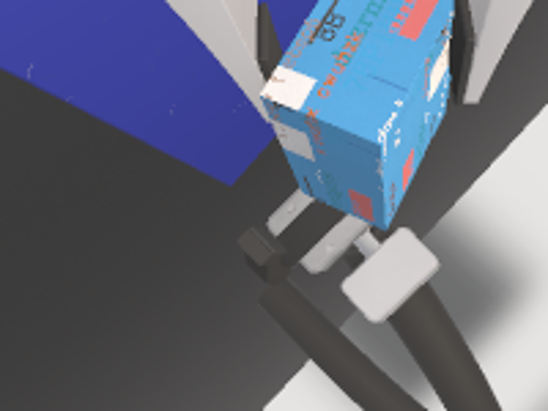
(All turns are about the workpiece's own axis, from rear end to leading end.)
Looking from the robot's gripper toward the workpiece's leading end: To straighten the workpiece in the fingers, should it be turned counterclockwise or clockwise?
counterclockwise
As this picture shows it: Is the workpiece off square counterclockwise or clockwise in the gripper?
clockwise
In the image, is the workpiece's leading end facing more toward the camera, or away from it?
away
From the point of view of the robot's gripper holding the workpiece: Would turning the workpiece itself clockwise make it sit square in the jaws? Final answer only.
no
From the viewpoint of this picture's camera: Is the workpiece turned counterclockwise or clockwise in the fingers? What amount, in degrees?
clockwise, 31 degrees
